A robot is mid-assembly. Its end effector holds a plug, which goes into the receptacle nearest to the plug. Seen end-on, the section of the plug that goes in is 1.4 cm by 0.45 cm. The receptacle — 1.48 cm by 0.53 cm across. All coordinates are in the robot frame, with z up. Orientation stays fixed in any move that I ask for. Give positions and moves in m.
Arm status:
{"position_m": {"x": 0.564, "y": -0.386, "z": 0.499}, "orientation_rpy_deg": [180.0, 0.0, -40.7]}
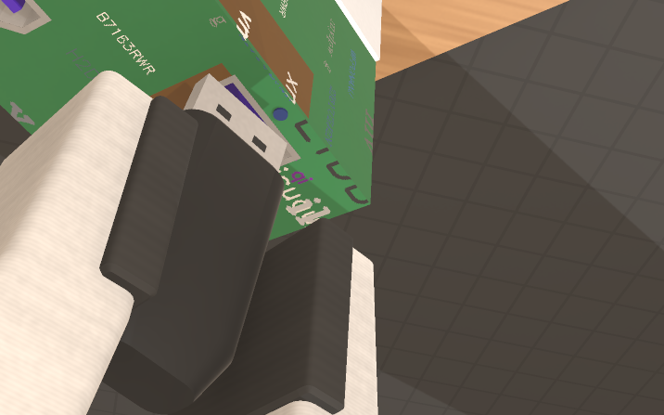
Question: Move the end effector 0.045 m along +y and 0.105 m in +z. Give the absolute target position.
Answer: {"x": 0.564, "y": -0.341, "z": 0.604}
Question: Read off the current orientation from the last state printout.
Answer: [180.0, 0.0, -40.7]
